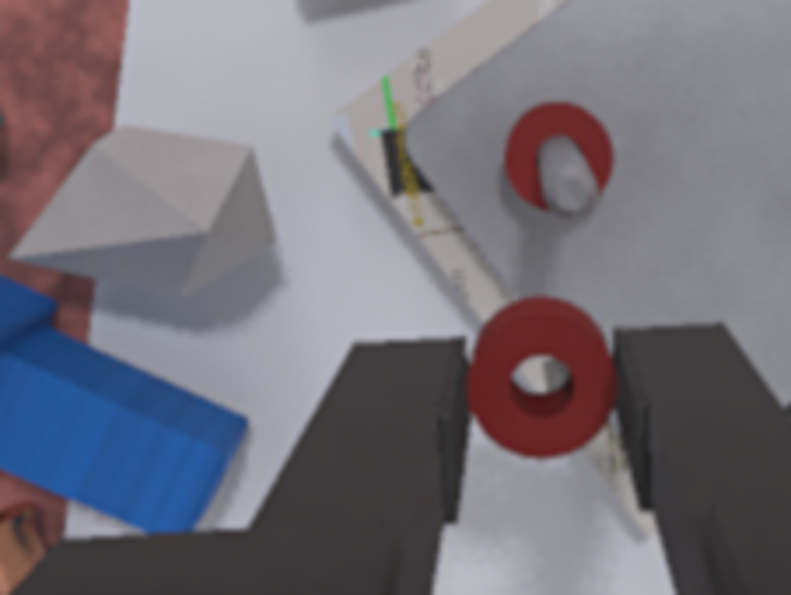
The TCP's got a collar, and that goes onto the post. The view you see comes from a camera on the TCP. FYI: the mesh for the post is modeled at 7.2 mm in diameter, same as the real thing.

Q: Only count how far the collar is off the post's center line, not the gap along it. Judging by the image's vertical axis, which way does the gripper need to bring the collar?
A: Up
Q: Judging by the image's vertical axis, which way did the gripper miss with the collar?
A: Down
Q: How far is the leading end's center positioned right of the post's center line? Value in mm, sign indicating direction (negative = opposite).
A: -4.2
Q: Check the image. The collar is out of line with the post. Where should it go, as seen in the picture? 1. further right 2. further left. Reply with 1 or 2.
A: 1
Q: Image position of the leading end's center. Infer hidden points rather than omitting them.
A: (540, 364)
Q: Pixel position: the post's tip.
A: (571, 194)
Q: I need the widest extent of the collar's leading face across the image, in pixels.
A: 141
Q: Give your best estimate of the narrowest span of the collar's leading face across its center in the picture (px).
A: 135
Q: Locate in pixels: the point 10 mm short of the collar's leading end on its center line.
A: (542, 385)
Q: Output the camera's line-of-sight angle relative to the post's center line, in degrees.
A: 8
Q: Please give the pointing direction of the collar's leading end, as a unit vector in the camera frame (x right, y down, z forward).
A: [-0.05, -0.16, 0.99]
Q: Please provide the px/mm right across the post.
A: 7.5
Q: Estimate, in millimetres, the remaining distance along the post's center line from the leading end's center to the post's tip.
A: Can't tell exactly when looking along the axis: probably 0 to 8 mm. A side view would help.
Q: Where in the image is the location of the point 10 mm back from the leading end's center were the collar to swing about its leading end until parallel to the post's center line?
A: (542, 385)
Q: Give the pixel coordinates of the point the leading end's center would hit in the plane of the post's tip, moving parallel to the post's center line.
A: (540, 364)
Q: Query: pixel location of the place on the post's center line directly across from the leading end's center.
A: (572, 194)
